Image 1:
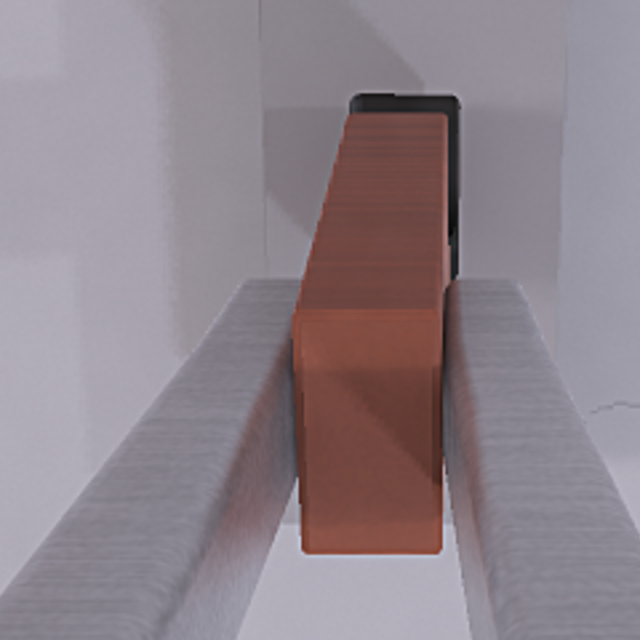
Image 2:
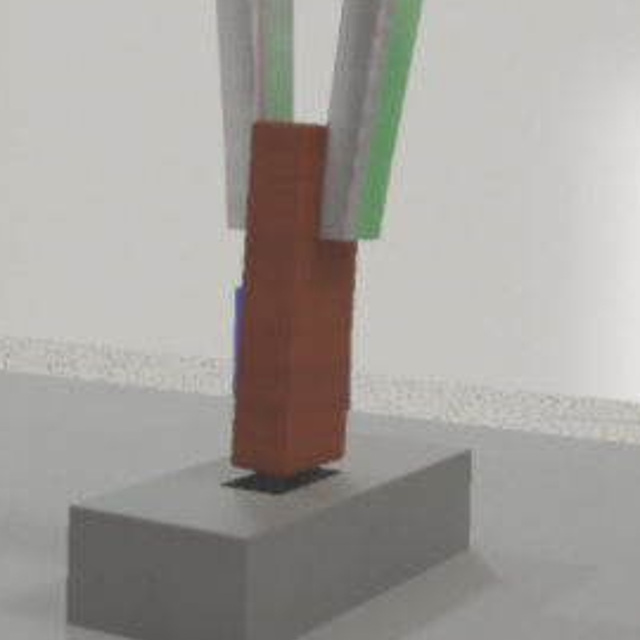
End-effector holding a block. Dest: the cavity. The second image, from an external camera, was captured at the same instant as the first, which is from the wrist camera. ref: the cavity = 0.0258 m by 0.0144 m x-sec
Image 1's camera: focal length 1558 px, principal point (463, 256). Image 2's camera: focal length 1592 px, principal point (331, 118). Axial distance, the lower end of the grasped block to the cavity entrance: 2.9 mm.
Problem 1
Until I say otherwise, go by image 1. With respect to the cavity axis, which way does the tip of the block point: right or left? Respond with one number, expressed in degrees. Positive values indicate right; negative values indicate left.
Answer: +1
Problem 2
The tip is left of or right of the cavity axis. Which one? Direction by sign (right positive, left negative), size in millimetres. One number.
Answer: -0.7
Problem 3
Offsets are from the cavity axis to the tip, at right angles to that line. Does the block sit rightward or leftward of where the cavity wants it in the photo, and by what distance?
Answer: Leftward, 0.7 mm
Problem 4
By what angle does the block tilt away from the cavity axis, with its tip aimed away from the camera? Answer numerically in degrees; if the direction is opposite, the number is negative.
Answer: -2
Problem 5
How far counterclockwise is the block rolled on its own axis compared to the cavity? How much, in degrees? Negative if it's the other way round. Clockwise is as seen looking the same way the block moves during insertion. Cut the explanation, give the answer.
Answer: +1
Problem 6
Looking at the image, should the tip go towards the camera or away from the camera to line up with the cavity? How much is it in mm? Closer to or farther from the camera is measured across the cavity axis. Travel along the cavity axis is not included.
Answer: Towards, 0.9 mm
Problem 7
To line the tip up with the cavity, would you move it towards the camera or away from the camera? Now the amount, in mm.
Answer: Towards, 0.9 mm
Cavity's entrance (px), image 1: (404, 190)
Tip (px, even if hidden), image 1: (398, 202)
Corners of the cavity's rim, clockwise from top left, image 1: (349, 93), (460, 94), (458, 283), (350, 282)
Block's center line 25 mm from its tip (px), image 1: (390, 269)
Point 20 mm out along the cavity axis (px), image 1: (402, 234)
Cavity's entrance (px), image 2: (282, 478)
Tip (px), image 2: (288, 463)
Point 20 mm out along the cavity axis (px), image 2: (284, 378)
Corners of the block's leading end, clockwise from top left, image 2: (234, 467), (293, 451), (340, 460), (283, 476)
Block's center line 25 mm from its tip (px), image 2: (296, 339)
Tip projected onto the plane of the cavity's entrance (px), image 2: (288, 477)
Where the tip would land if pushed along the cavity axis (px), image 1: (399, 196)
